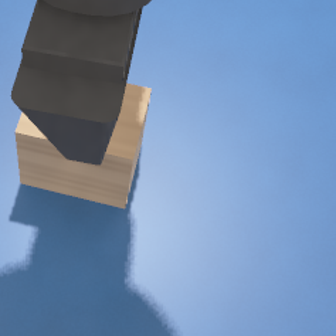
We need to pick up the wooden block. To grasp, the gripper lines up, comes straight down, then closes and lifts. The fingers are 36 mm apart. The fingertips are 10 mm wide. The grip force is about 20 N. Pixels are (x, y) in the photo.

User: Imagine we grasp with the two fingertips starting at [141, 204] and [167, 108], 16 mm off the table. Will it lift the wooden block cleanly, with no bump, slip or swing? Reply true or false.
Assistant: false
